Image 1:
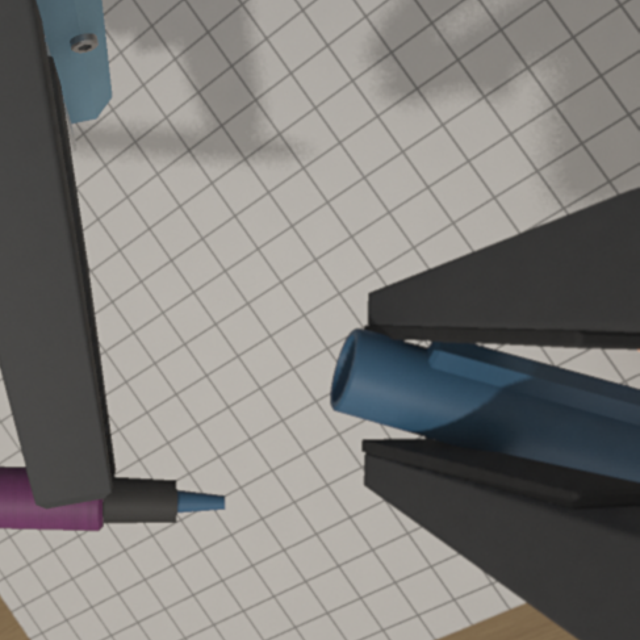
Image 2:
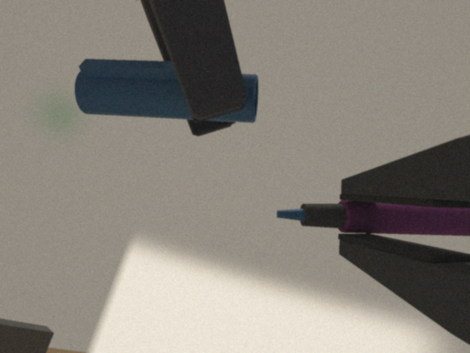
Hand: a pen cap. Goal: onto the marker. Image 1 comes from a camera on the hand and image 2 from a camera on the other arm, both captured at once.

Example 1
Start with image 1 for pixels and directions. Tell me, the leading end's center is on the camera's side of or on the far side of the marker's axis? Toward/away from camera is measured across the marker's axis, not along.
camera's side
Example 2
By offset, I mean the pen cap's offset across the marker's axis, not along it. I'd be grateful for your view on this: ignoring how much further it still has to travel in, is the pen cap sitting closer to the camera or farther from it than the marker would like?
closer
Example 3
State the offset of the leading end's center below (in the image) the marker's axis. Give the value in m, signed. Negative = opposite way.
-0.0173
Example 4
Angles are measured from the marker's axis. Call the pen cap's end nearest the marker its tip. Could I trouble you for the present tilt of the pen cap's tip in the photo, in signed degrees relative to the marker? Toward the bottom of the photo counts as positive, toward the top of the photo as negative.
-15°
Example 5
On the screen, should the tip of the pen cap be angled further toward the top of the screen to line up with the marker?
No
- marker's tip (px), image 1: (224, 502)
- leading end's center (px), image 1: (343, 368)
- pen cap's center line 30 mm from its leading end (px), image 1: (609, 443)
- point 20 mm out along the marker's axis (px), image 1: (363, 505)
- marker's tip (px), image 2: (277, 213)
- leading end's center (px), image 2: (256, 99)
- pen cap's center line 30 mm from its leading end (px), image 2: (121, 93)
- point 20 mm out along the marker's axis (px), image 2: (202, 211)
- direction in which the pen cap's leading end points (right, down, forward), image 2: [0.99, 0.08, -0.15]
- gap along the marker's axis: 0.0108 m
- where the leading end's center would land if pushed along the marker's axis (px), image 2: (306, 102)
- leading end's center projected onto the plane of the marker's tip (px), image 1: (248, 367)
